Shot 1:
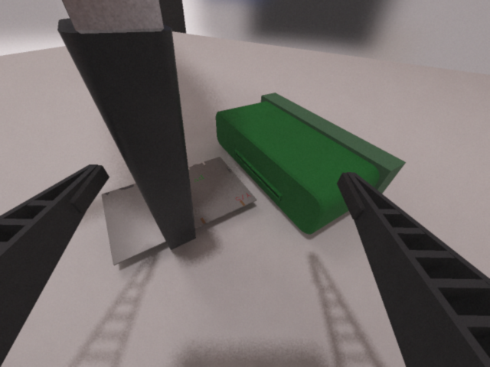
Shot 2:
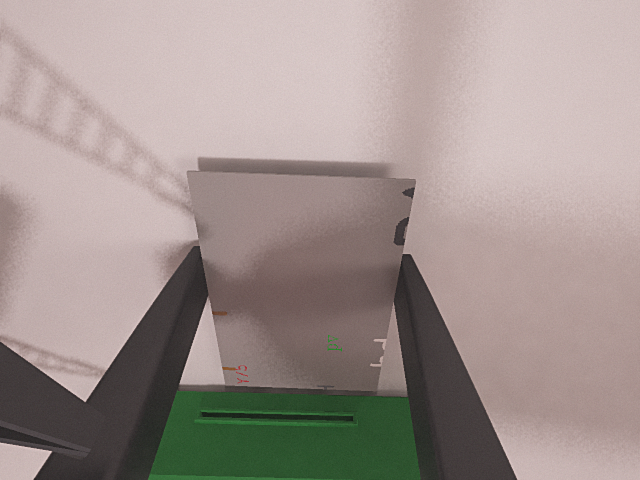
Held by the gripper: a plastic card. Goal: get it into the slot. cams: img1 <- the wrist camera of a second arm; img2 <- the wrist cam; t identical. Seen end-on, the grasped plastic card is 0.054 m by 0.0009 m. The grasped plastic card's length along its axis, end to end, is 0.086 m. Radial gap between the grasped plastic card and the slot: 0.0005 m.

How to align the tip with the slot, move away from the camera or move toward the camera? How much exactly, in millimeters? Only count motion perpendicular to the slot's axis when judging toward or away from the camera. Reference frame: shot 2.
4.6 mm toward

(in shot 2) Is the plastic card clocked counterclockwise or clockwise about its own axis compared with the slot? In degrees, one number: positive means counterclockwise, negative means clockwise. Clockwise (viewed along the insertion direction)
-1

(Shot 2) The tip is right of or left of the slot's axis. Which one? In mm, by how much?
8.9 mm right

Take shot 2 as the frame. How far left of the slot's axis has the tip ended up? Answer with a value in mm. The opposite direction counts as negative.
-8.9
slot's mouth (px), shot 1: (254, 173)
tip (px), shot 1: (236, 176)
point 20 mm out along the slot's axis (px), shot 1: (229, 182)
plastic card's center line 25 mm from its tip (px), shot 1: (205, 187)
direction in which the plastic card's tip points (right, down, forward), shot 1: [0.85, -0.34, 0.41]
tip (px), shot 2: (301, 387)
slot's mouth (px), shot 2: (276, 415)
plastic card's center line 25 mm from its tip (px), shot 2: (301, 342)
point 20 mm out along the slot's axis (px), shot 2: (274, 383)
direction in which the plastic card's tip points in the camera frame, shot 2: [-0.03, 0.79, 0.61]
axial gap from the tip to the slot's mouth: 9.6 mm
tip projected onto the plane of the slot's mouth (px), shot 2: (301, 402)
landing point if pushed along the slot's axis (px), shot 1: (247, 172)

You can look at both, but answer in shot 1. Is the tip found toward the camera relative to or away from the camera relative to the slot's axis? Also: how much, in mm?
9.8 mm away

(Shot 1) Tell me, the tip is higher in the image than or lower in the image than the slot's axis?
higher
